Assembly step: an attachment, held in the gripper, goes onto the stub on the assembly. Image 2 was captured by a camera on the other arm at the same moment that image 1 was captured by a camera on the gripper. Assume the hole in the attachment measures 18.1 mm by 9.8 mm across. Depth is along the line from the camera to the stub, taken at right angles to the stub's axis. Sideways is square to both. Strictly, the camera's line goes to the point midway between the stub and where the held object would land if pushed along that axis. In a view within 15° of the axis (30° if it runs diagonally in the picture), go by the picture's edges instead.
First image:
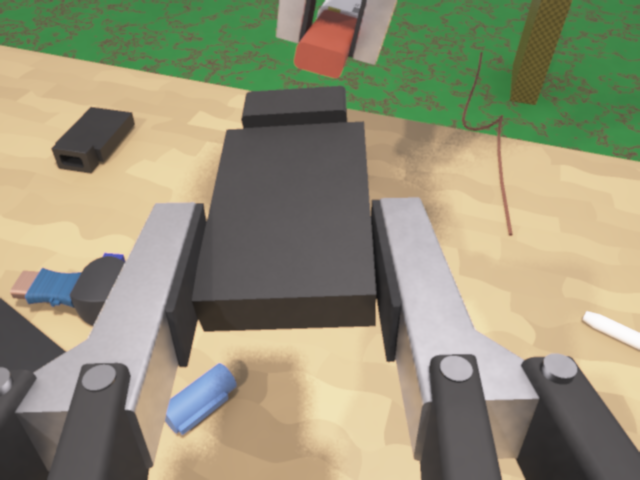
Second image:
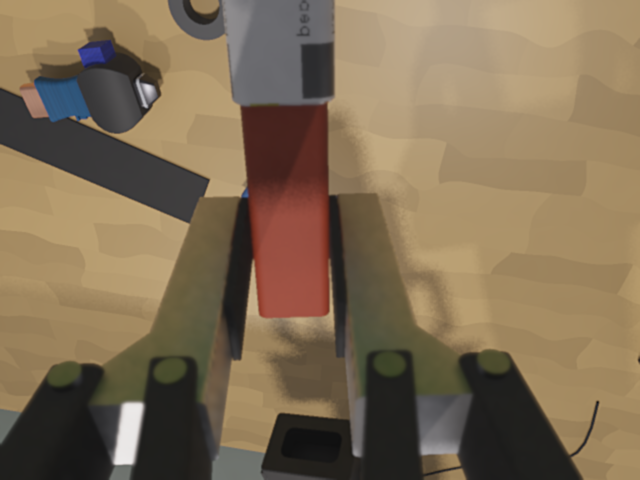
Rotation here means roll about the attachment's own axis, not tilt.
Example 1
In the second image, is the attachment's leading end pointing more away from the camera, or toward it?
toward
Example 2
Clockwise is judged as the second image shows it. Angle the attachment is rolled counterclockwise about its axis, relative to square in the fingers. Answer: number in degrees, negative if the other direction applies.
-4
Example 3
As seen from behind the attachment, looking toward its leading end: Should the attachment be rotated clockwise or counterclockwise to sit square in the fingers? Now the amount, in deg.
4° clockwise
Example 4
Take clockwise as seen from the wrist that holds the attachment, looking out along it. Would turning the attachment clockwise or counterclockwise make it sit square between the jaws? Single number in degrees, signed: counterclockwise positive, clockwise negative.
-4
